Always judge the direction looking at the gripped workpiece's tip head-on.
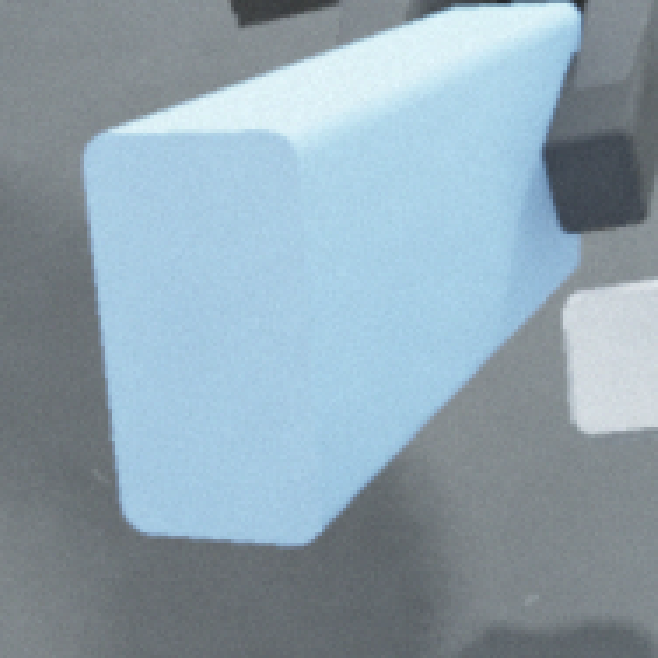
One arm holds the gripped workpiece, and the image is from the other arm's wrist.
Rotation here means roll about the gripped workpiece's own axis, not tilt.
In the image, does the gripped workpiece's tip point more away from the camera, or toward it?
toward
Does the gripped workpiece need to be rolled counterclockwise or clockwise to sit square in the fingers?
counterclockwise
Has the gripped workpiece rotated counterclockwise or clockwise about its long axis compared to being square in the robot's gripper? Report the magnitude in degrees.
clockwise, 9 degrees
